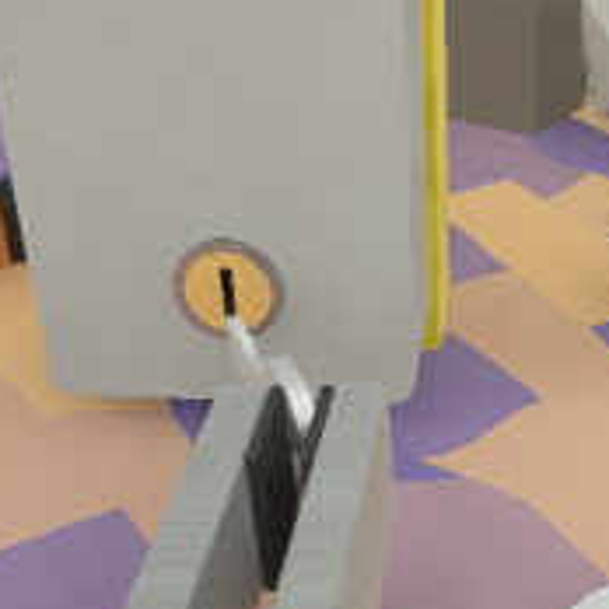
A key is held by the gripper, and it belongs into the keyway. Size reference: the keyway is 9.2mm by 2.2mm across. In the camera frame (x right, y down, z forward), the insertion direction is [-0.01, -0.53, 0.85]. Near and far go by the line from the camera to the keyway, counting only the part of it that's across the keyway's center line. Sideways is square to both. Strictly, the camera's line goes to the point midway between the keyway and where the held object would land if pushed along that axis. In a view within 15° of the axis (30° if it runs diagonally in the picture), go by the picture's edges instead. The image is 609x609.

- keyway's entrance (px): (228, 292)
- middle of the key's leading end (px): (231, 329)
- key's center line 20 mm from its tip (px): (264, 384)
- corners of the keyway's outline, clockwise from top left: (218, 267), (231, 268), (237, 316), (224, 315)
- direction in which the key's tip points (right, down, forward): [-0.44, -0.48, 0.76]
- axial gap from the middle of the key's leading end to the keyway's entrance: 14 mm
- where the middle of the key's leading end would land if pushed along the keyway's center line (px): (248, 291)
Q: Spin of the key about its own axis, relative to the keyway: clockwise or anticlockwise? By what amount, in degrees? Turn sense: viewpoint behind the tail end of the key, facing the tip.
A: 2° anticlockwise
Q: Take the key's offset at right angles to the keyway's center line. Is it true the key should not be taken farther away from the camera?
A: No
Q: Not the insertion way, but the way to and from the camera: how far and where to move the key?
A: 2 mm farther from the camera
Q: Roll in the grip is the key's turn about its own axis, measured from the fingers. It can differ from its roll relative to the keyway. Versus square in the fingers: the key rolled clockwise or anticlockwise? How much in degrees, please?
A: 0°
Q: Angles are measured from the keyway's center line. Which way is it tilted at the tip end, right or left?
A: left
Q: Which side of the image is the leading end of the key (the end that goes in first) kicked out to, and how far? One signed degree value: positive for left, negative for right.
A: 23°
